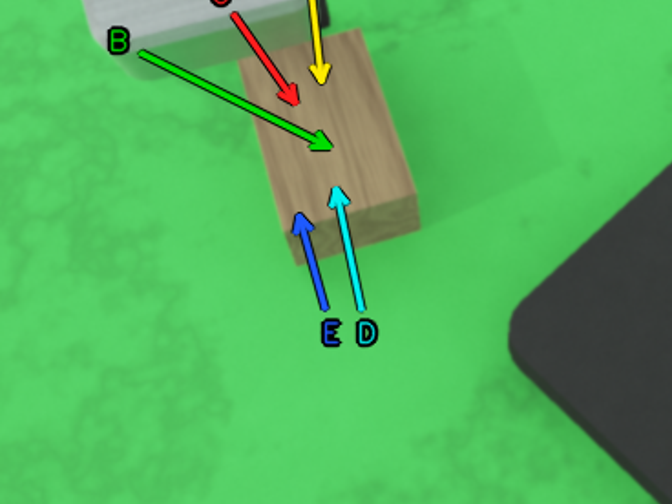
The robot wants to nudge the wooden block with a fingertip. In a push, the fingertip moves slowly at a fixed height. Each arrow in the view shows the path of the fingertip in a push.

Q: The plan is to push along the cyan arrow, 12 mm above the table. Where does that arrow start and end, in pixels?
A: From (361, 309) to (336, 189)

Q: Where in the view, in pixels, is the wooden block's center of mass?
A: (328, 144)

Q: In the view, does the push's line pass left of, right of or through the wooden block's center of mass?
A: Through it

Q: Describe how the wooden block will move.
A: It slides along with almost no turn.
